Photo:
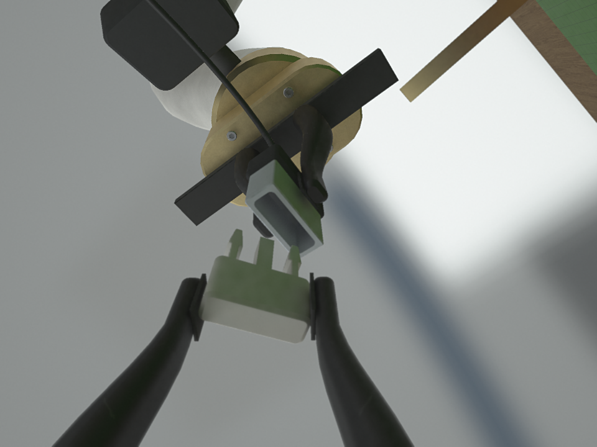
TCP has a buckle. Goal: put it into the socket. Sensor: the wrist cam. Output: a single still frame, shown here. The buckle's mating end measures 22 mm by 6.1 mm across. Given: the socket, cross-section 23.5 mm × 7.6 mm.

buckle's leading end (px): (264, 245)
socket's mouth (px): (285, 224)
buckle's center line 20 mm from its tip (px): (259, 284)
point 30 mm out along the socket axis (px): (283, 284)
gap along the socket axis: 5 mm
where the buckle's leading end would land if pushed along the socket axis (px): (265, 237)

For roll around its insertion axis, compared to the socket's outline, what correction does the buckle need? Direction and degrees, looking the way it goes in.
Clockwise 35.3°

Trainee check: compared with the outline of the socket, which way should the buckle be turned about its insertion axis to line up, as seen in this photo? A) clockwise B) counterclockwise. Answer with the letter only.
A

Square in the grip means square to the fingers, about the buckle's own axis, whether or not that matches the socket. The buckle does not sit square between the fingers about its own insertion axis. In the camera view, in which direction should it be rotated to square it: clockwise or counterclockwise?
Counterclockwise

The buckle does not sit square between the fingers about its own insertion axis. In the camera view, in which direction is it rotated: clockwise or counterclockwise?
Clockwise

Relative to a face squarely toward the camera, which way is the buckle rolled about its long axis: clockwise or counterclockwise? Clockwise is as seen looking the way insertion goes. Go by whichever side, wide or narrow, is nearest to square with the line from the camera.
clockwise

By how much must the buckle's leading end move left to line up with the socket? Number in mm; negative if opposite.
-6

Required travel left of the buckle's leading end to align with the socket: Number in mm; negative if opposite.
-6

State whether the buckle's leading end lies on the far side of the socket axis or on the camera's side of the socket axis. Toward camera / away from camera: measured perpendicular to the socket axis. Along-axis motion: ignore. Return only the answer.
far side

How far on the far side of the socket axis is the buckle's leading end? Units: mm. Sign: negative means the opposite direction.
5

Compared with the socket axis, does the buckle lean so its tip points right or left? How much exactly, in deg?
0.8 degrees right

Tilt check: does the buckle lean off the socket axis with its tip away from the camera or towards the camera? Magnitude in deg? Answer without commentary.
2.9 degrees away

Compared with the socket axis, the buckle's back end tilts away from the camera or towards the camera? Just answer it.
towards
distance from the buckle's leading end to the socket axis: 8 mm
